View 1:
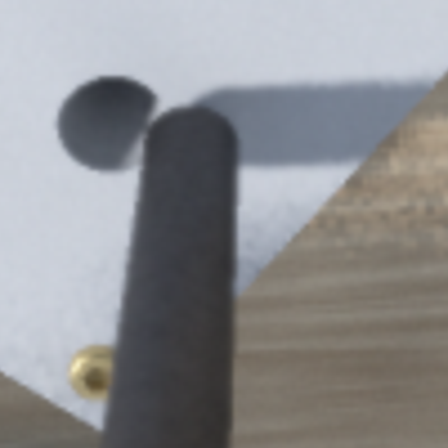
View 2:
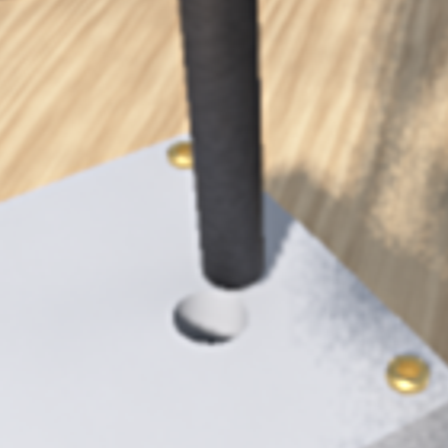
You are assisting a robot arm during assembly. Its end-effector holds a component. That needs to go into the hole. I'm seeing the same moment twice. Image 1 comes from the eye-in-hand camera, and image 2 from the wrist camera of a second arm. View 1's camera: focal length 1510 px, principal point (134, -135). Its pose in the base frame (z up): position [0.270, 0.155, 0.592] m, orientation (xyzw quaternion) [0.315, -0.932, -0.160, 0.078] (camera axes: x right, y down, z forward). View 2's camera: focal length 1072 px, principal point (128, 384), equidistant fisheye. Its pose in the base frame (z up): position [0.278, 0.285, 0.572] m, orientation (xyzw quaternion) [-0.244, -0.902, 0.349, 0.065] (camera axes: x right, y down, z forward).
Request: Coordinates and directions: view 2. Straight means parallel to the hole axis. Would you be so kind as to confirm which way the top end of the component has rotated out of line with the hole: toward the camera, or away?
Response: Toward
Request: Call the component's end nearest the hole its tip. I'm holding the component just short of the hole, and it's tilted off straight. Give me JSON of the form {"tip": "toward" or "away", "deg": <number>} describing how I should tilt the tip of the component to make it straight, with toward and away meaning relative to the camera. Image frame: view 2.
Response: {"tip": "toward", "deg": 7}
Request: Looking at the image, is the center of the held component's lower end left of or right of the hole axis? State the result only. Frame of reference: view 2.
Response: Right
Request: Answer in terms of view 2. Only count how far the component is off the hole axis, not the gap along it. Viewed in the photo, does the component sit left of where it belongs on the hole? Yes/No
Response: No
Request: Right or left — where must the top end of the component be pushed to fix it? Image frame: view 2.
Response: It must be pushed to the right.
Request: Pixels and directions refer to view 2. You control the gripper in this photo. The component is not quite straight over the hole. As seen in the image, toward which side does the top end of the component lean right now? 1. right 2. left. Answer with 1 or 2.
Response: 2
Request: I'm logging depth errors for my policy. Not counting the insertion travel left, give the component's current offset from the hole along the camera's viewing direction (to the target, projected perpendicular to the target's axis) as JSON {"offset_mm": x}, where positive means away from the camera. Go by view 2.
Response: {"offset_mm": 6.2}
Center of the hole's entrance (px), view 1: (112, 124)
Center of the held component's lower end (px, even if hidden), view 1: (192, 142)
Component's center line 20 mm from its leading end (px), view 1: (180, 283)
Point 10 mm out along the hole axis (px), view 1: (115, 188)
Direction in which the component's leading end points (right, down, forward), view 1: [0.08, -0.34, 0.94]
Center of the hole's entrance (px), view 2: (210, 317)
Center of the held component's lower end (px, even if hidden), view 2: (233, 270)
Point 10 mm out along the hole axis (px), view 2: (210, 257)
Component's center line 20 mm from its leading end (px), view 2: (227, 155)
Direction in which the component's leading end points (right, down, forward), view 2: [0.11, 0.57, 0.81]
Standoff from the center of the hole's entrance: 2.2 mm
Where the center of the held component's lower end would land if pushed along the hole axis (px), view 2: (232, 283)
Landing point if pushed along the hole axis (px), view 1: (190, 129)
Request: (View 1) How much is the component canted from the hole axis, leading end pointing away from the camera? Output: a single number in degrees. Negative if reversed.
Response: 1
